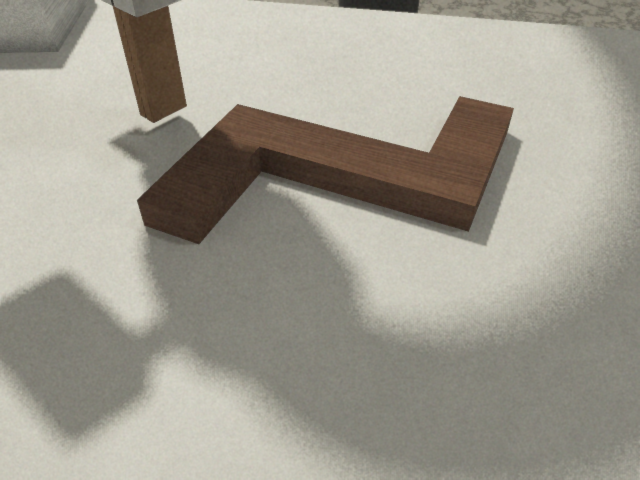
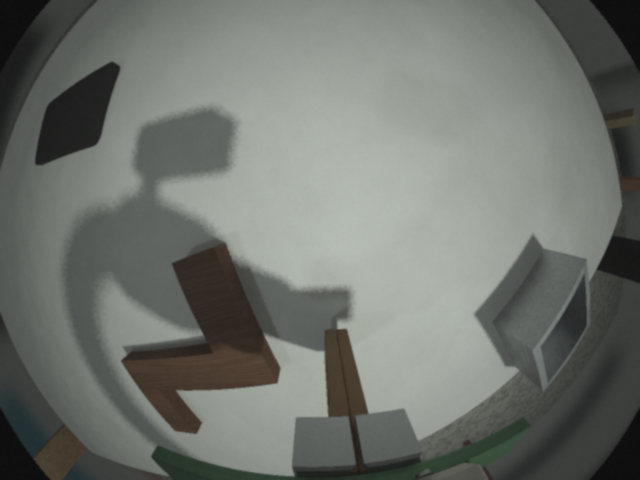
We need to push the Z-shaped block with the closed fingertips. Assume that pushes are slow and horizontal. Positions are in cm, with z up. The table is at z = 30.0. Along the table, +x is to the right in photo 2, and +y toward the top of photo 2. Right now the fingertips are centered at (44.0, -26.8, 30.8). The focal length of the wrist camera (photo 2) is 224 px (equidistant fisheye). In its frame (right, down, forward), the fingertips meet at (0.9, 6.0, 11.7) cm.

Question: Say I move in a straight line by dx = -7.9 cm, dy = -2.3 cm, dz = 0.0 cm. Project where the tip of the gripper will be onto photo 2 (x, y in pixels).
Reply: (212, 366)

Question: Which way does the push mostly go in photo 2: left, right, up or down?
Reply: left

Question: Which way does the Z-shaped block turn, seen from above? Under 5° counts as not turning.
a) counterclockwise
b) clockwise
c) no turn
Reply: c
